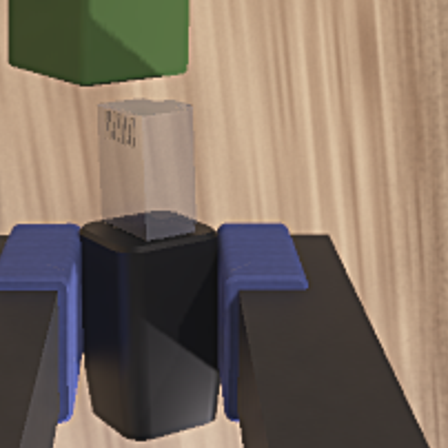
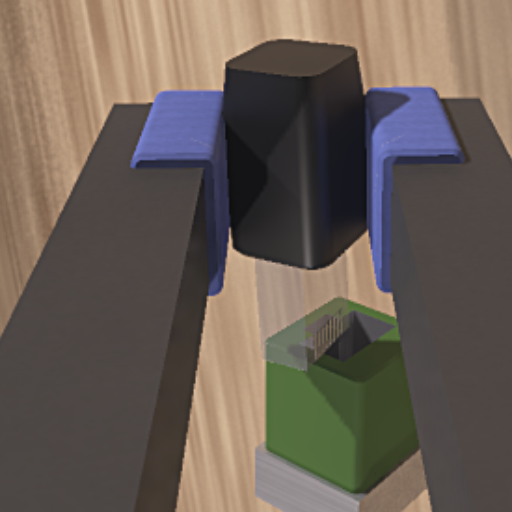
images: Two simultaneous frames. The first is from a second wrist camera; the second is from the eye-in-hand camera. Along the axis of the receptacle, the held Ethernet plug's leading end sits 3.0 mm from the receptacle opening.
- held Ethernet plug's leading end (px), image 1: (142, 106)
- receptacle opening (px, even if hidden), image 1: (97, 69)
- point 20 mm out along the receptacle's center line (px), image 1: (94, 222)
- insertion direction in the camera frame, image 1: [0.03, -0.98, -0.17]
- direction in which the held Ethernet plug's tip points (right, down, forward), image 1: [-0.03, -0.99, -0.14]
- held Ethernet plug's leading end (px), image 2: (306, 343)
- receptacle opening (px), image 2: (348, 334)
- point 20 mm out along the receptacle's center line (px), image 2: (352, 199)
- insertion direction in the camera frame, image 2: [-0.01, 0.95, 0.30]
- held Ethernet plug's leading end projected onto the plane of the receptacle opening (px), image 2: (306, 363)
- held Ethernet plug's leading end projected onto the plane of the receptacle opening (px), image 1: (143, 82)
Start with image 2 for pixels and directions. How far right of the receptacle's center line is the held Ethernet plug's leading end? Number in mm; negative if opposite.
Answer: -5.6
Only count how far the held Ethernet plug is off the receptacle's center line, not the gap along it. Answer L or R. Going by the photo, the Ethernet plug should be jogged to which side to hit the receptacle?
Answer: R
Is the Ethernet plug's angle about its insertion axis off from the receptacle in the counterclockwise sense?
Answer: Yes.
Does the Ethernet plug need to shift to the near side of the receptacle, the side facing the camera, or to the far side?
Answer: far
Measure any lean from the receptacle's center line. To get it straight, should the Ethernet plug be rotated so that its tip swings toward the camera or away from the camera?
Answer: Toward the camera
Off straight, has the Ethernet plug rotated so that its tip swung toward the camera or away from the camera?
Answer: Away from the camera
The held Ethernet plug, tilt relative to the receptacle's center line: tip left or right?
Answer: right
